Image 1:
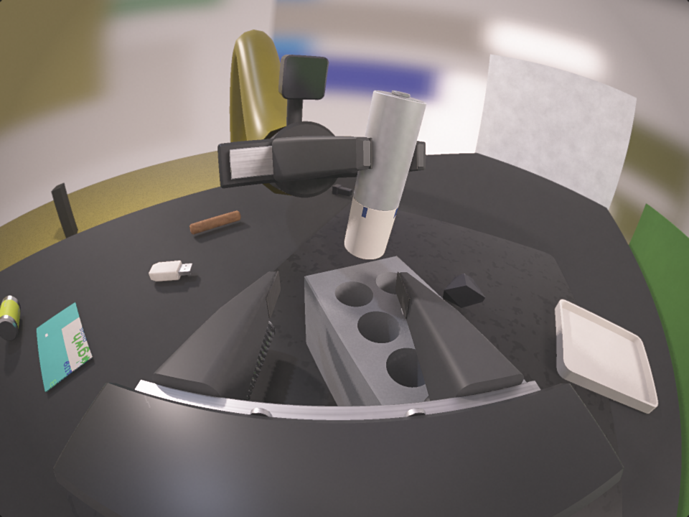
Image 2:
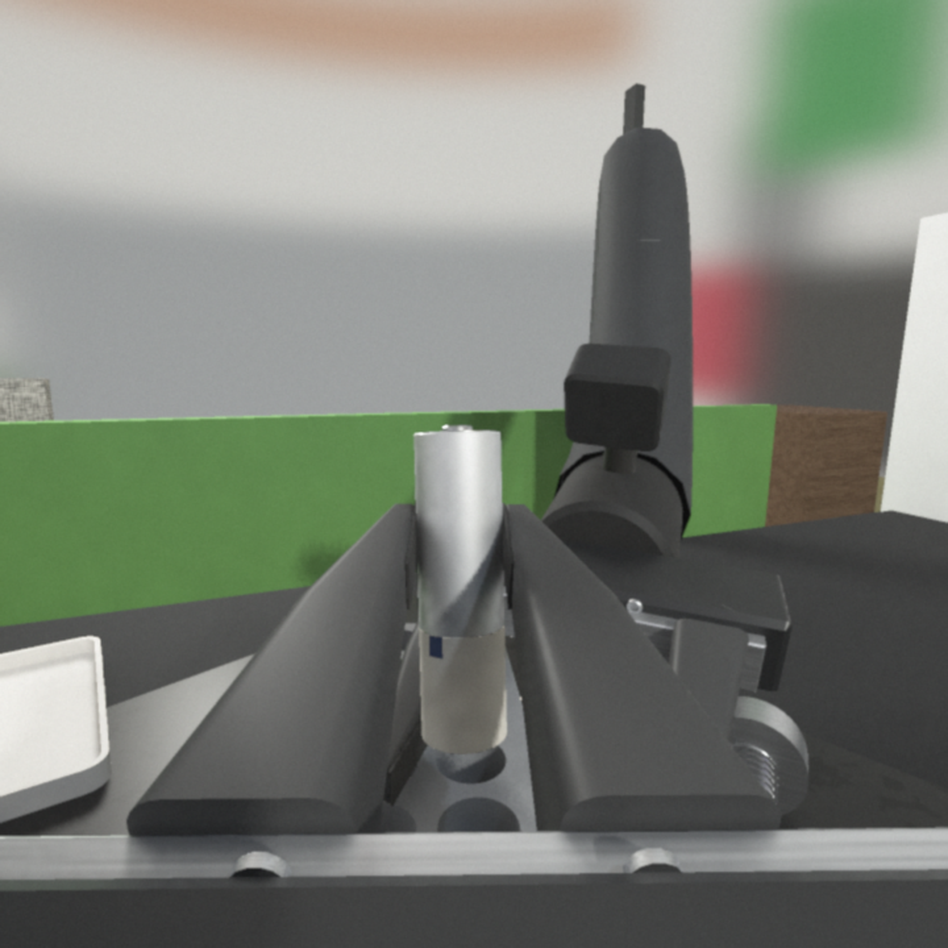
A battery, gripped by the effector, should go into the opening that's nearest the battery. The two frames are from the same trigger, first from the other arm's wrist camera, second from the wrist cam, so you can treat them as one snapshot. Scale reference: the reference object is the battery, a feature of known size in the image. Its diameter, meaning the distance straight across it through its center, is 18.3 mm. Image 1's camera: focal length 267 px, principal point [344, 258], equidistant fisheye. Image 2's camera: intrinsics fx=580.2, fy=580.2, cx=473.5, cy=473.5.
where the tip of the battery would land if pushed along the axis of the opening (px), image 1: [358, 289]
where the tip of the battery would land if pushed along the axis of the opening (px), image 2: [464, 834]
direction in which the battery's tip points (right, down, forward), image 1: [-0.15, 0.75, 0.64]

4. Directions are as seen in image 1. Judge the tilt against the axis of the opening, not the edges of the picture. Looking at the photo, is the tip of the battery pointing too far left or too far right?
It's pointing too far left.

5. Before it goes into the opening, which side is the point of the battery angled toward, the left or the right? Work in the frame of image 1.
It's angled toward the left.

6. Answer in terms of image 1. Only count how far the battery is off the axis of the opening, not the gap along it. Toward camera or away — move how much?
3 mm toward the camera.

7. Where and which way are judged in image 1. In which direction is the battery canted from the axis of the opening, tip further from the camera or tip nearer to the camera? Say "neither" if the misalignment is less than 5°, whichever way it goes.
further

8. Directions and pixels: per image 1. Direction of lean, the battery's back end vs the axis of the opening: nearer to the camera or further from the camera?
nearer
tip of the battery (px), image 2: [464, 733]
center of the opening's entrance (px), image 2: [478, 827]
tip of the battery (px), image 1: [364, 246]
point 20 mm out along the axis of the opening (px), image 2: [479, 748]
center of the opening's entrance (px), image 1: [354, 293]
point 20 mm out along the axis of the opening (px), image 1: [358, 259]
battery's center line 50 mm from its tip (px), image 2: [459, 502]
